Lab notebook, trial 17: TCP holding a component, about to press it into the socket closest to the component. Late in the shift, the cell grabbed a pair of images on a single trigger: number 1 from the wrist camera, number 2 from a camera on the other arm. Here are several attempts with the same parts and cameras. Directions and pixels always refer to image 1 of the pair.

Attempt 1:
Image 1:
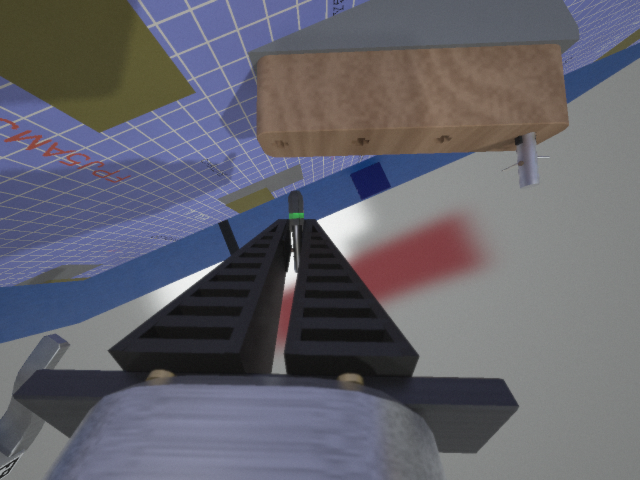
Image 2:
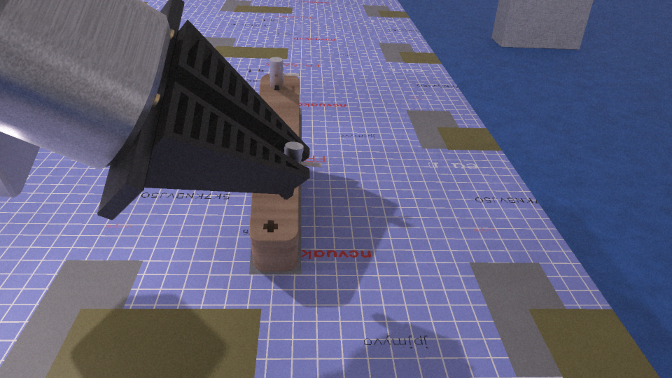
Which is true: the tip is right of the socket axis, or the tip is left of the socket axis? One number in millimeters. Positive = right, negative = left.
6.7
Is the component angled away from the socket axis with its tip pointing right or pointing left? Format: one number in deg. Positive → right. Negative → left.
-2.6
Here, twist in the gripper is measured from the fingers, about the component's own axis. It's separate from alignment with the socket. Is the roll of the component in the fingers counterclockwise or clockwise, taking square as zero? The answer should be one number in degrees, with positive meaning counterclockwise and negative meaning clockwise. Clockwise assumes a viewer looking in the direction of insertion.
-0.4
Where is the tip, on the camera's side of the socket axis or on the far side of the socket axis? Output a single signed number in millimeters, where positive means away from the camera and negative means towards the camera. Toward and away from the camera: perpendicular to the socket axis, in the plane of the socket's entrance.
6.9
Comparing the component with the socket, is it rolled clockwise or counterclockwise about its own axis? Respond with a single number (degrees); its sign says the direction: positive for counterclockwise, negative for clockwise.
-0.3
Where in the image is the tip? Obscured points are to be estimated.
(295, 190)
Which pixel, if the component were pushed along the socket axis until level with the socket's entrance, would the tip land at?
(294, 151)

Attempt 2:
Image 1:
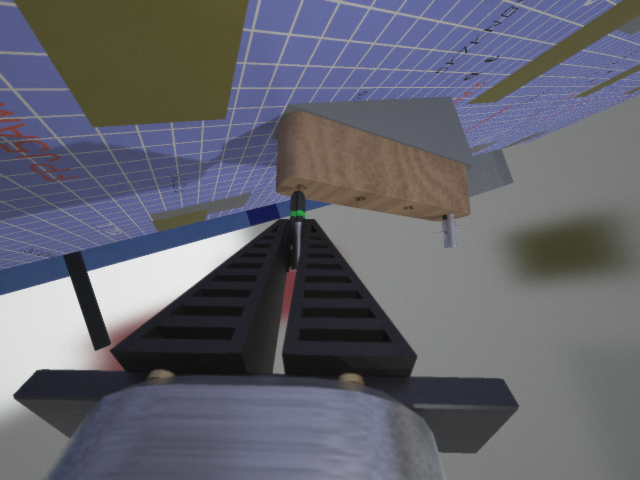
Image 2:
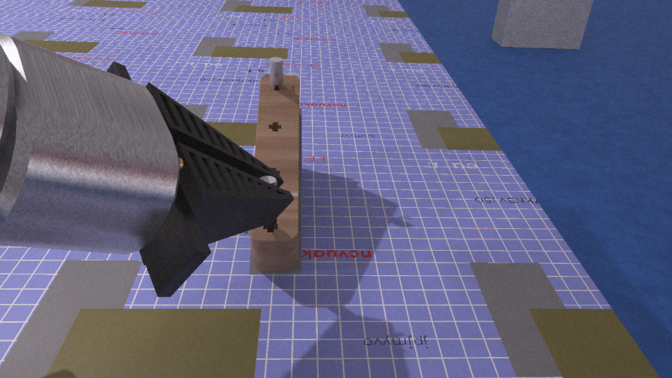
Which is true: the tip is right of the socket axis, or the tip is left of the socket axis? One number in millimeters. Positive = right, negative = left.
-0.1
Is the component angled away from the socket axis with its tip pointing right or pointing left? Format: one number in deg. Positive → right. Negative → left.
-0.1
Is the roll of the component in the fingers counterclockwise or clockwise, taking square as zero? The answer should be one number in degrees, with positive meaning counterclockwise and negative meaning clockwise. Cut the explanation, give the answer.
-26.7
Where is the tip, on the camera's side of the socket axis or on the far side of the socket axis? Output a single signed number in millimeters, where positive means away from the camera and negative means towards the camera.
-0.1
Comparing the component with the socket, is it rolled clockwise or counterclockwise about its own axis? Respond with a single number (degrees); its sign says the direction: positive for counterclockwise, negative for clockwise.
0.0
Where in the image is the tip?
(298, 191)
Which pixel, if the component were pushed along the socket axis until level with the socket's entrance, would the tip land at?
(298, 187)

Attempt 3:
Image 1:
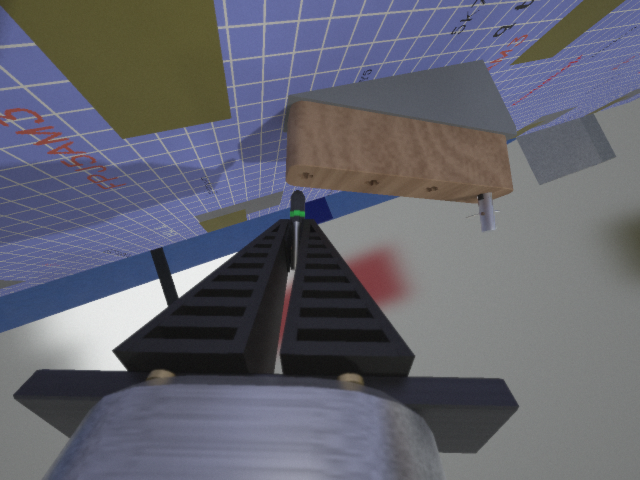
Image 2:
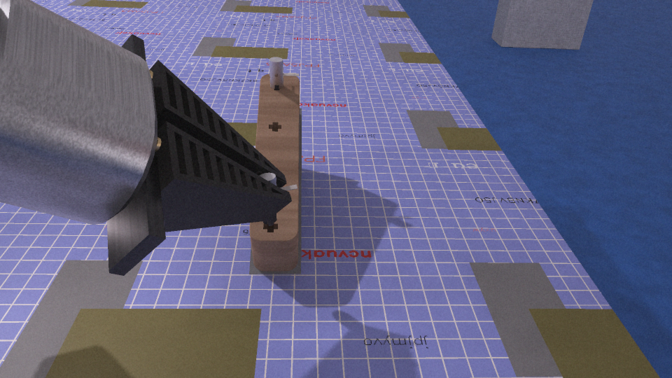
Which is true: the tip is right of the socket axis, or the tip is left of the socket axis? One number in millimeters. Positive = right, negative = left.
-3.2
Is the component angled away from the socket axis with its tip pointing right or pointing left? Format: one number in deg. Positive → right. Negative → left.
0.0
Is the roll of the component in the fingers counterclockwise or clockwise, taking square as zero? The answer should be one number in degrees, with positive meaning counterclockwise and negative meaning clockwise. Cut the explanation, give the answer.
0.6
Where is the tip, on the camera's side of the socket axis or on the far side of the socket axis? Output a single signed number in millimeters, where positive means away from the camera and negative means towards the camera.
-0.5
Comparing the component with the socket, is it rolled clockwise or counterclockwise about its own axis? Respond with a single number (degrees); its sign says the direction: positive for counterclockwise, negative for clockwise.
14.5
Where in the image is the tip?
(298, 191)
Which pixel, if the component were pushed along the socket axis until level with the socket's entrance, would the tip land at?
(298, 175)
